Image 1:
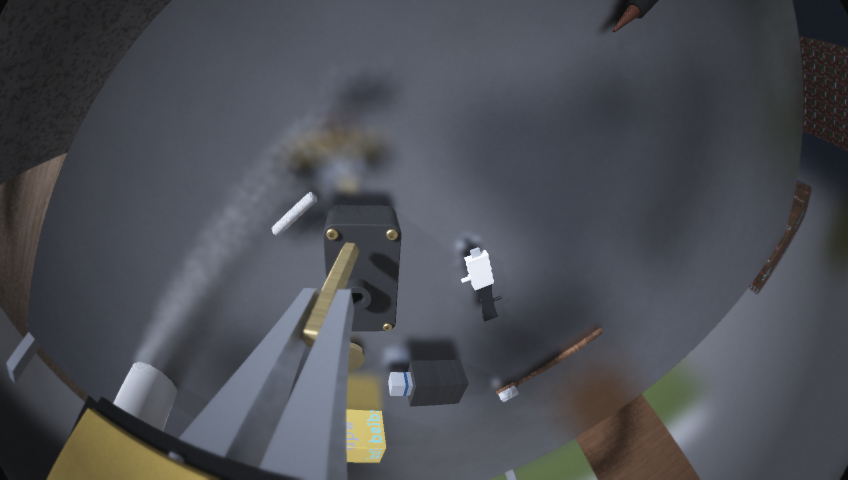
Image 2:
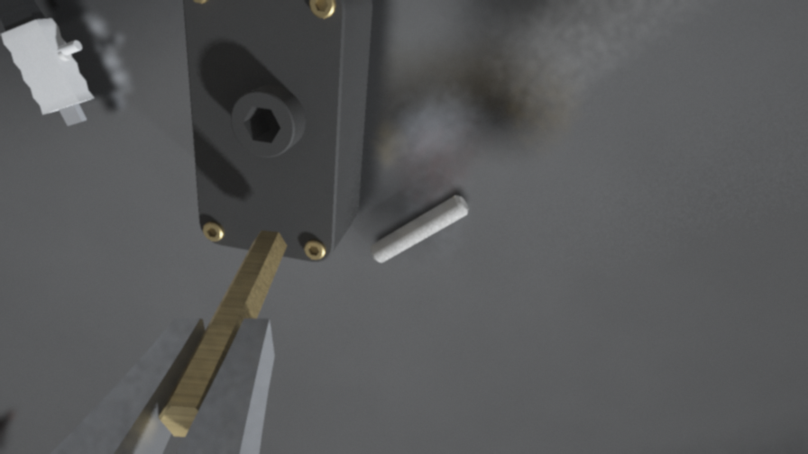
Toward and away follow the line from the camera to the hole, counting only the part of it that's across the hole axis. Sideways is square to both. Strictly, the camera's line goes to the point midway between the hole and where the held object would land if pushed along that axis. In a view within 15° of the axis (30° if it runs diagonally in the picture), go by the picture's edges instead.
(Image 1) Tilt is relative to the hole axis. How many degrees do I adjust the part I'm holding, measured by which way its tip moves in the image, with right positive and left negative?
-11°
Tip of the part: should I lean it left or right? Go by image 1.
Left.
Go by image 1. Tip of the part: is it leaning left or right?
Right.
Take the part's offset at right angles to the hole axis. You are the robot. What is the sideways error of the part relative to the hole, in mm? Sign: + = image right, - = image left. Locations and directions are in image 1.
-4.2 mm
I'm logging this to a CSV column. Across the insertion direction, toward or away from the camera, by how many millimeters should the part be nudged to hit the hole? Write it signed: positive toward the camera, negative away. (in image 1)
-33.8
